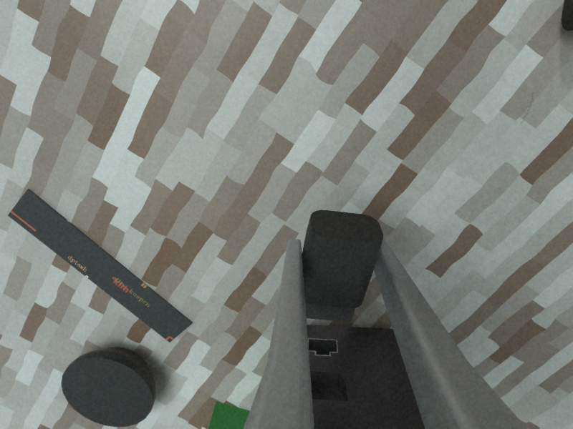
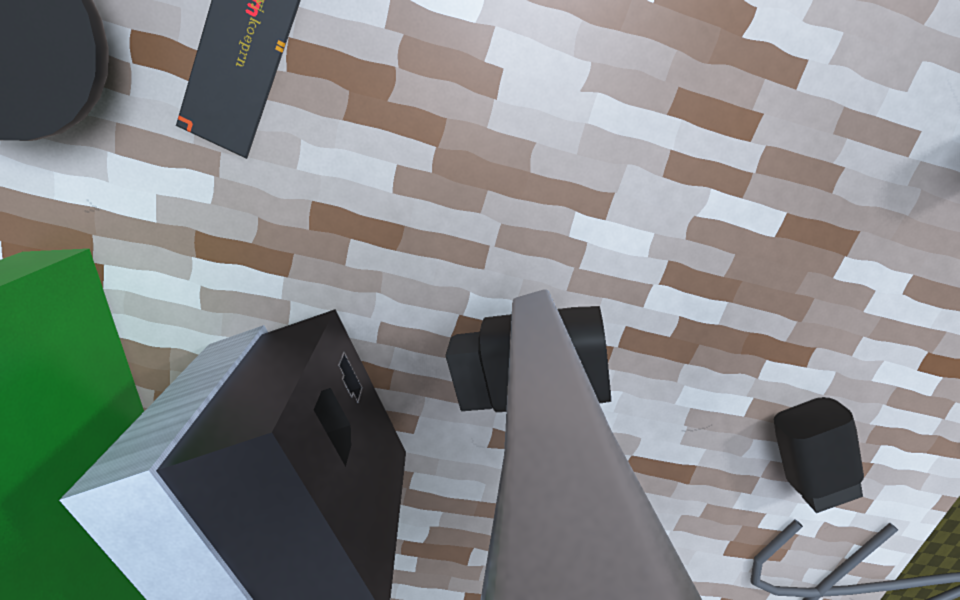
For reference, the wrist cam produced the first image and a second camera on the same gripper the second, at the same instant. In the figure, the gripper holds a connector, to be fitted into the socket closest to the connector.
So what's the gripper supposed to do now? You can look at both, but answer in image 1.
Swing the connector's back end 8° left and 11° to the far side, pivoting on its leading end. Twist it 4° clockwise, as seen from its back end. Shift the connector 0.7 mm right and 6.0 mm to the near side. Then slide it straight in.
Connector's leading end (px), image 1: [325, 306]
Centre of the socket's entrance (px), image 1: [323, 385]
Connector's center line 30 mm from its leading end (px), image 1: [341, 243]
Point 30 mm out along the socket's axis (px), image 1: [326, 321]
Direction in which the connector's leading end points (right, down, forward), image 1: [-0.12, 0.82, 0.56]
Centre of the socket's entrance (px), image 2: [335, 422]
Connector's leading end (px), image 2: [456, 368]
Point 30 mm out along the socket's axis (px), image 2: [449, 384]
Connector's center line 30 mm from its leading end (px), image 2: [575, 356]
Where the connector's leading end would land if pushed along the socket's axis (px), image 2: [339, 407]
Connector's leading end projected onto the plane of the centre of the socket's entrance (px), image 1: [322, 372]
